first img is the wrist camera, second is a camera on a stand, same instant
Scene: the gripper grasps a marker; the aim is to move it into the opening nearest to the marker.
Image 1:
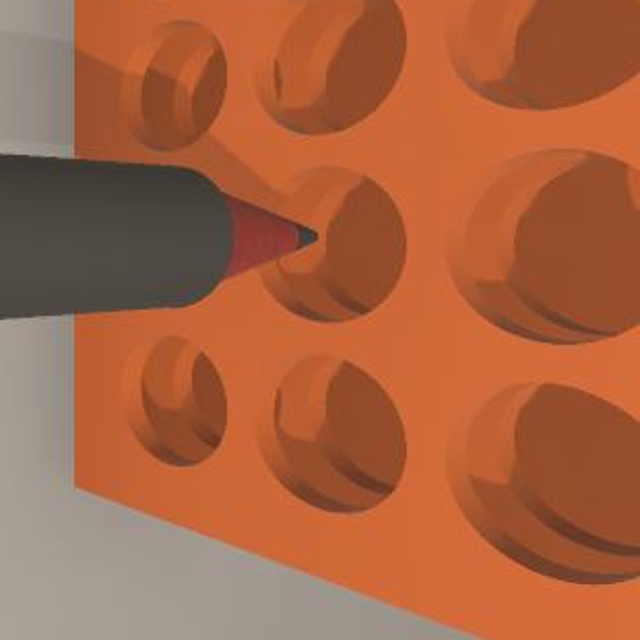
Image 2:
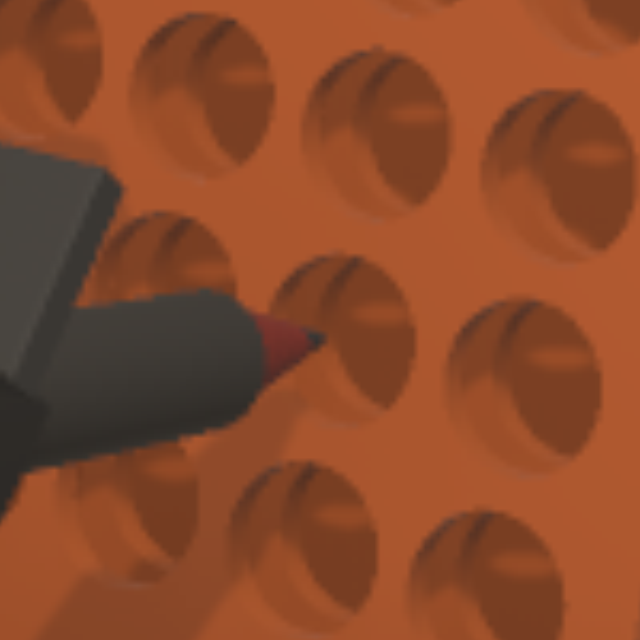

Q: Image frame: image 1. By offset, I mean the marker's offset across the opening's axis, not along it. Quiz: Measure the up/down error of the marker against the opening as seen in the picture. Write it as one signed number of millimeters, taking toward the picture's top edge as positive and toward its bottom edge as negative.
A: +1 mm
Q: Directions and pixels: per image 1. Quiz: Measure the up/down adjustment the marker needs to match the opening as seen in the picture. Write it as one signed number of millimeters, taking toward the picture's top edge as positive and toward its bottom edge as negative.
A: -1 mm
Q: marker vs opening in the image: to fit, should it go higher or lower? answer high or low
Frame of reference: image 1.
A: low
